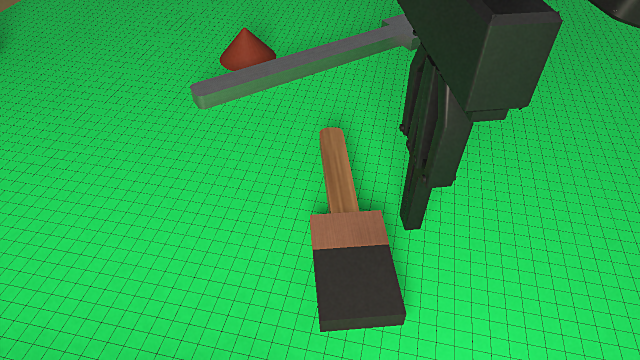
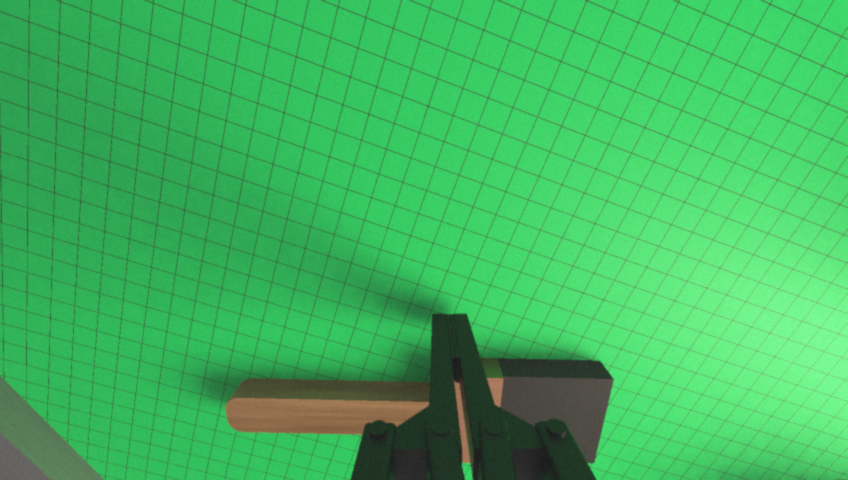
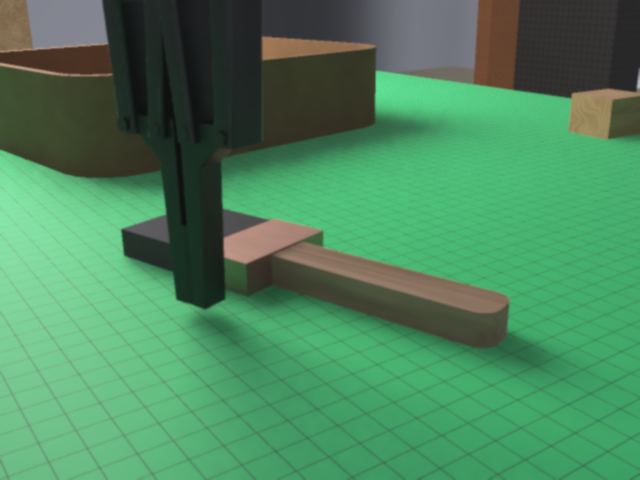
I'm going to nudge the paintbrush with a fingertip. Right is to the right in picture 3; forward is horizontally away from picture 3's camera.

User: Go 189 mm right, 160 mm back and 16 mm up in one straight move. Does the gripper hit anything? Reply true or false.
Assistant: false
